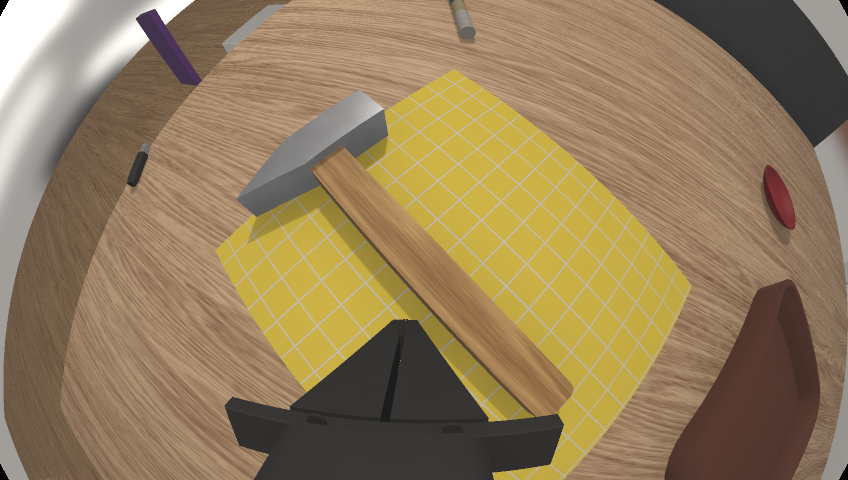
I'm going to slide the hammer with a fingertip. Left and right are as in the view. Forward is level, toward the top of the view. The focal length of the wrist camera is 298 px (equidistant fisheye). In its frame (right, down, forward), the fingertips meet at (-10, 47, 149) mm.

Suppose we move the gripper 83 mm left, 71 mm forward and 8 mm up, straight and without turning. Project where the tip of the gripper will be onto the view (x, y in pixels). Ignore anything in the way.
(272, 202)

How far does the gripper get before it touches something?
All the way

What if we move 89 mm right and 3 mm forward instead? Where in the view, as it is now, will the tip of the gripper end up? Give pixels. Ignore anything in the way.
(566, 318)

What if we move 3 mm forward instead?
(405, 325)

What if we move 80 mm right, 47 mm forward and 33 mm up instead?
(569, 222)
